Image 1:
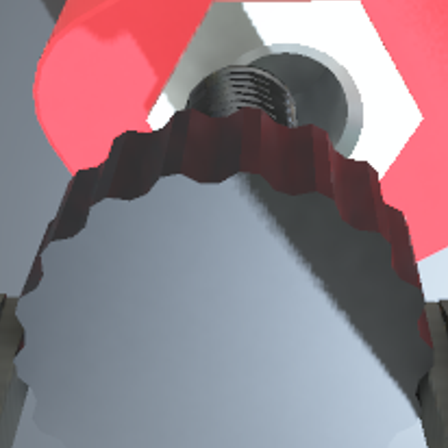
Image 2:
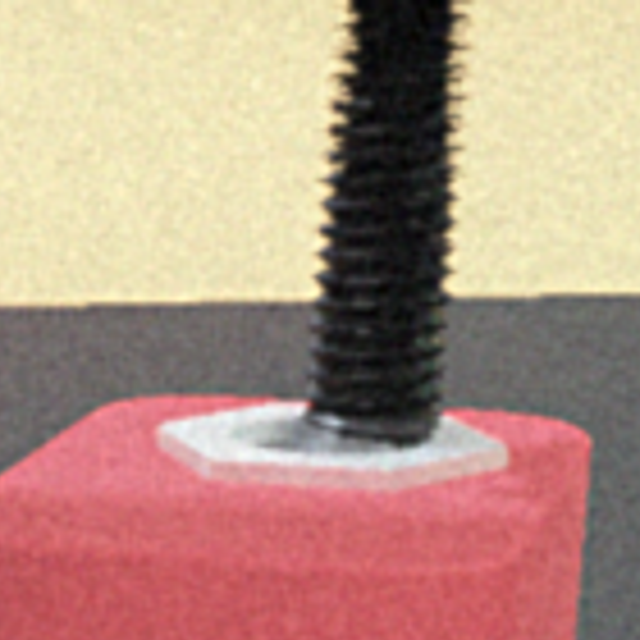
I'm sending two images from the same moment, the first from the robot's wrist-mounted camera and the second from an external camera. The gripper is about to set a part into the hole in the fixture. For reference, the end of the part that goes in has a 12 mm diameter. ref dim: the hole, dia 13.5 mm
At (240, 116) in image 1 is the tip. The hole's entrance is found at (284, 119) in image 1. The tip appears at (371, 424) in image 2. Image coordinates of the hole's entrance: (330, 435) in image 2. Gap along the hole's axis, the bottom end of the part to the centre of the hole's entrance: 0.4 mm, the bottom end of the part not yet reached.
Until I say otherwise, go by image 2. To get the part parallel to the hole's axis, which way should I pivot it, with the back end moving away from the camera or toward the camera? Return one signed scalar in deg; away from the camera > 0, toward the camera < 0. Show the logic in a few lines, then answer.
If it were straight, the part would be seen about 79° from end-on
It's seen about 81° from end-on
Its back end leans 81 - 79 = 2° away from the camera, so its tip points toward the camera
So: -2
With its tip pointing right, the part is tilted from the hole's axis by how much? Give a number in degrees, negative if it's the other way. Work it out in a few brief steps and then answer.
Tip at (371, 424)
30 mm back along its center line: (401, 41)
If it were straight, that would be at (393, 42)
The difference has a component of 9.0 px right
At about 12.8 px/mm, that's 9.0 / 12.8 = 0.7 mm
Its back end leans asin(0.7 / 30) = 1° that way, so its tip points left
So: -1
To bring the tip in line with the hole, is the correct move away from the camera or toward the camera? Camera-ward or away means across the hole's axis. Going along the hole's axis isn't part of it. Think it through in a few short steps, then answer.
Image 2: tip at (371, 424), hole at (330, 435)
Image 1: tip at (240, 116), hole at (284, 119)
Let g be the gap along the axis, d the offset away from image 2's camera, and s the offset to the right in image 2
s ≈ 3.3 mm
In image 2 it looks 0.9 mm out along the axis: 0.98 g + 0.19 d = 0.9
In image 1 it looks -4.5 mm across the axis (right is positive): -0.84 d - 0.54 s = -4.5
Solving: g = 0.3 mm, d = 3.2 mm
So: toward
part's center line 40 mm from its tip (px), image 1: (225, 320)
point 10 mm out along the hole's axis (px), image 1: (289, 157)
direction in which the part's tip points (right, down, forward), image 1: [0.04, -0.46, 0.88]
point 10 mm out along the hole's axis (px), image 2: (336, 310)
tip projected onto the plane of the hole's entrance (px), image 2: (370, 428)
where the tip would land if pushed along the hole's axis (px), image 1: (240, 115)
